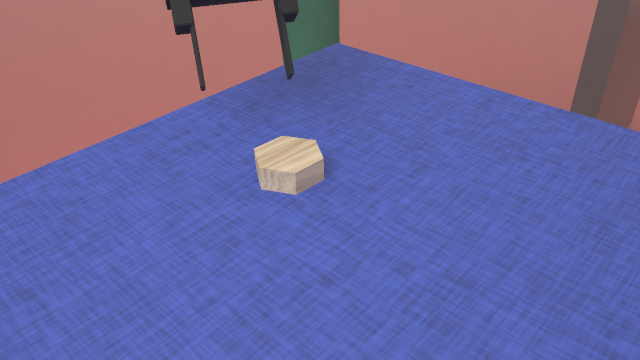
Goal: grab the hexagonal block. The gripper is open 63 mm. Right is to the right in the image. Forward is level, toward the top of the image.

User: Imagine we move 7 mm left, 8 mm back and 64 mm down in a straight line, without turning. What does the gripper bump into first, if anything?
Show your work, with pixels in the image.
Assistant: Path of the gripper's tip: (247, 83) to (245, 160)
Height above the table: 50 mm to -14 mm
After 47 mm, a finger hits the table at (203, 147).
Answer: The table
